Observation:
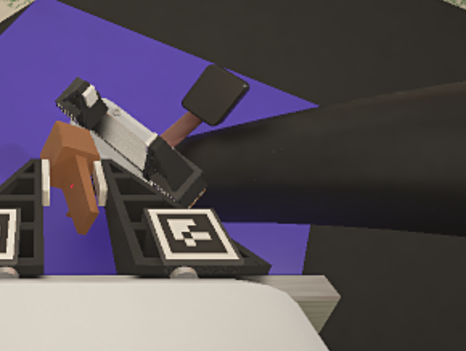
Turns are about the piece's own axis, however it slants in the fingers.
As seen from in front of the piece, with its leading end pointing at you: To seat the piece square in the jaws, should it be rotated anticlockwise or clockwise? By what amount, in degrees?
22° clockwise
